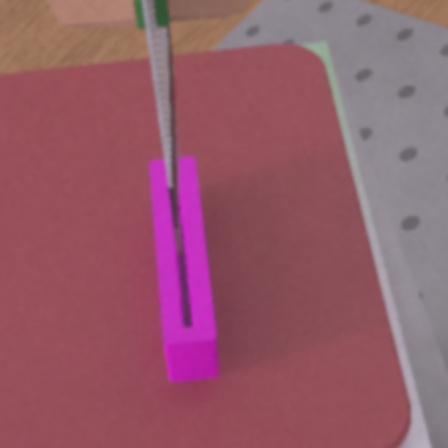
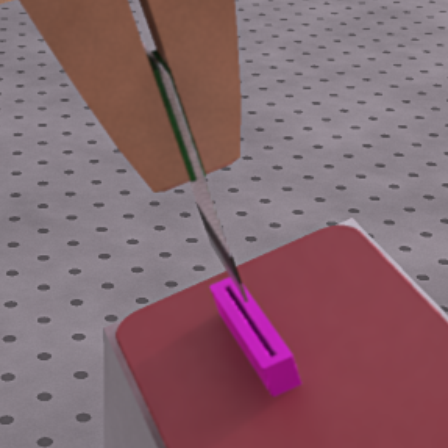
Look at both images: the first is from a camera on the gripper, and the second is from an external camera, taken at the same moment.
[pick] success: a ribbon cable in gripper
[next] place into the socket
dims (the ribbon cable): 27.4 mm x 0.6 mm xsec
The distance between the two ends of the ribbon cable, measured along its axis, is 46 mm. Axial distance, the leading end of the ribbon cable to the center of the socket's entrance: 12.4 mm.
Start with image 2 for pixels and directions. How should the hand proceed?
Swing the ribbon cable's back end 4.7 degrees to the near side, pivoting on its tip. Turn it 3.0 degrees counterclockwise, as seen from its back end. Shift the ribbon cable 0.7 mm right. Then guide it straight in.

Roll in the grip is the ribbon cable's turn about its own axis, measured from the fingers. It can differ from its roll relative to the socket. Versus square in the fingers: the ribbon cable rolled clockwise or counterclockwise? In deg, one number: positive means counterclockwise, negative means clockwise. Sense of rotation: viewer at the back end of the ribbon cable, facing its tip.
0.0

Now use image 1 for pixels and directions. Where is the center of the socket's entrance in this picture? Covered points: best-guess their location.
[180, 243]

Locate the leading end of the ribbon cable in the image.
[176, 163]

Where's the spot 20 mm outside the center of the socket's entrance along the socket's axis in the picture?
[164, 108]

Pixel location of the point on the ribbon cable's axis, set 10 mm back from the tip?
[167, 93]

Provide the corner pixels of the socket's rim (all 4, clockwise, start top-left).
[169, 171], [177, 170], [193, 324], [183, 325]

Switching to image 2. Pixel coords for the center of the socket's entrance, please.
[248, 318]

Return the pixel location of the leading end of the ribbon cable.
[228, 271]

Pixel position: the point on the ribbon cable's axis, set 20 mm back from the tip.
[197, 182]

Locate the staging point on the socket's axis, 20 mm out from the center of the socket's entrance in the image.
[220, 238]

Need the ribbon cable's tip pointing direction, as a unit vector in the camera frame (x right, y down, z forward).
[0.34, 0.83, 0.44]

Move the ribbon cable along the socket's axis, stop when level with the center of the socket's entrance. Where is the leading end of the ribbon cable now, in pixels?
[245, 320]

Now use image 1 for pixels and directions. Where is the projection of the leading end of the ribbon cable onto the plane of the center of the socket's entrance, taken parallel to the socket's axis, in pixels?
[185, 242]

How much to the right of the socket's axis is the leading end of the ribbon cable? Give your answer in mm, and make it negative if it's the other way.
0.7

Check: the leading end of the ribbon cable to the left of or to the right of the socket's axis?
right
